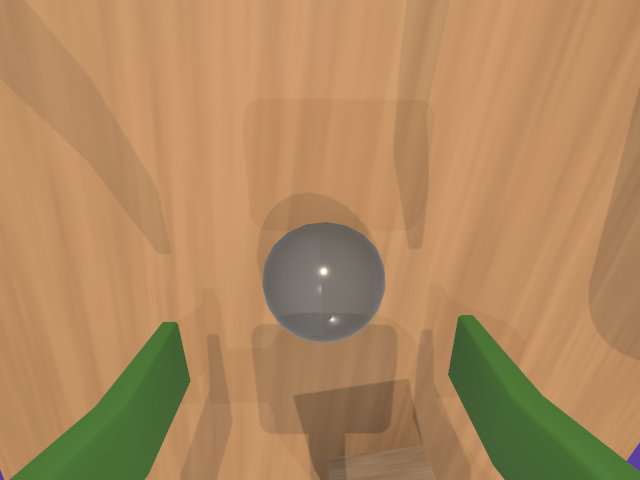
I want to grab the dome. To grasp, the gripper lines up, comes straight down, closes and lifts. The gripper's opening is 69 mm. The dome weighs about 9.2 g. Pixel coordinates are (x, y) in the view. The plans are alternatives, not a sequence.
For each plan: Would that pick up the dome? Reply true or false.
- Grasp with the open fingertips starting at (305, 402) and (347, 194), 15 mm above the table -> false
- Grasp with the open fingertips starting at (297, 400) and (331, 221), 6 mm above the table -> true
